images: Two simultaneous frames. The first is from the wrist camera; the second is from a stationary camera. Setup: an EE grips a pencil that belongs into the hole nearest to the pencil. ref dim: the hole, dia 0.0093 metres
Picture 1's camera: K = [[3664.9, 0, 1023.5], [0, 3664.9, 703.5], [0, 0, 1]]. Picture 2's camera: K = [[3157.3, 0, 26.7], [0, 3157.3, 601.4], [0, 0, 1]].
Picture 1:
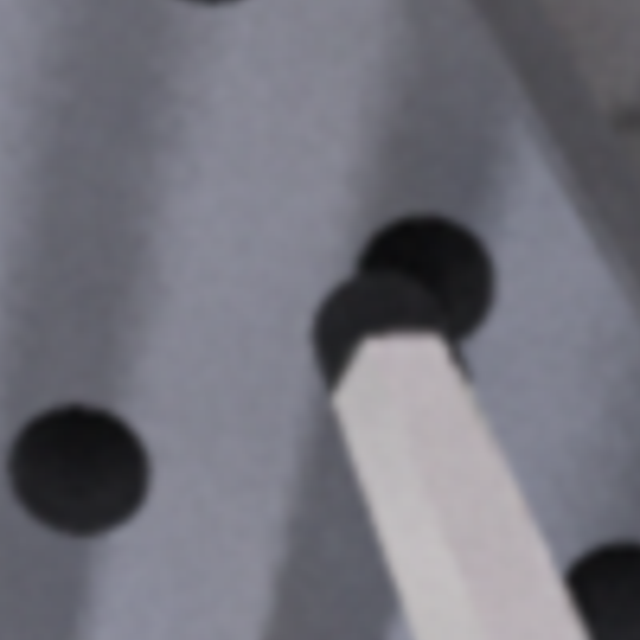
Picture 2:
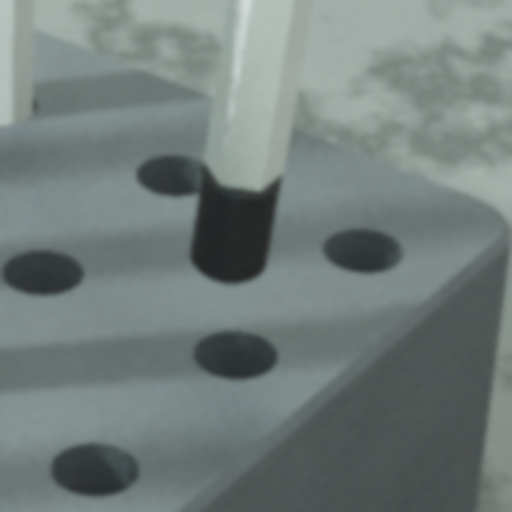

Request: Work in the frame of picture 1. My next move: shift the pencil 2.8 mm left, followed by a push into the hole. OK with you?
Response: Not yet. That move goes the wrong way. Tilt the pencil's tail end 7.8° left, pivoting on its leading end. Shift the pencil 2.8 mm right. Then slide it straight in.
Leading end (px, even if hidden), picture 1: [377, 331]
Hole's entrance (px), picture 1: [425, 283]
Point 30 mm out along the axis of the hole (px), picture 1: [418, 431]
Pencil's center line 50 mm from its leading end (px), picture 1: [490, 609]
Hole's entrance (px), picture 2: [235, 355]
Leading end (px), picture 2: [227, 265]
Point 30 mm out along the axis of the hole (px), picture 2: [251, 116]
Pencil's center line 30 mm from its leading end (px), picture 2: [264, 38]
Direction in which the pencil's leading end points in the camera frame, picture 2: [-0.08, 0.69, 0.72]
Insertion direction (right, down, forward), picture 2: [-0.01, 0.77, 0.64]
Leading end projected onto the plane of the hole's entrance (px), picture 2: [222, 341]
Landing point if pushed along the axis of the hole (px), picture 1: [381, 285]
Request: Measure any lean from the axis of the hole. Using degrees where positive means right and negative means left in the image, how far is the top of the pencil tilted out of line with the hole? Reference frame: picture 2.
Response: 4.5°
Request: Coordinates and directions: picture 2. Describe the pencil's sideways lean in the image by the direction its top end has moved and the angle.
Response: Right, 4.5°
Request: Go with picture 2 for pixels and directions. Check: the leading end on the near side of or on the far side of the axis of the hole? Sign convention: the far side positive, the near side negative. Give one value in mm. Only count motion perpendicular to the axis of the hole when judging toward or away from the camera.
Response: 2.4
